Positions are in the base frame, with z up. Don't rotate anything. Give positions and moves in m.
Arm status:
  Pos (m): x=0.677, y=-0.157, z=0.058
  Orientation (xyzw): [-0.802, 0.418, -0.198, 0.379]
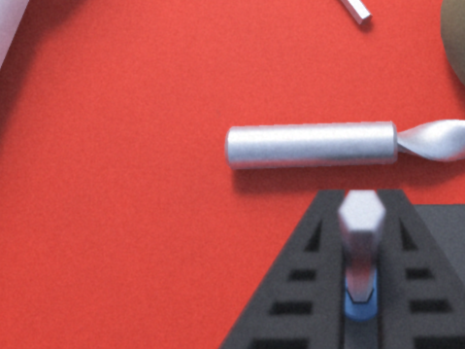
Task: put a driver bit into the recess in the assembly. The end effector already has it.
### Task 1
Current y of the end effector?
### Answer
-0.157 m

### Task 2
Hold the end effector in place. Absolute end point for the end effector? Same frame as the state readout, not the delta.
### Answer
x=0.677, y=-0.157, z=0.058
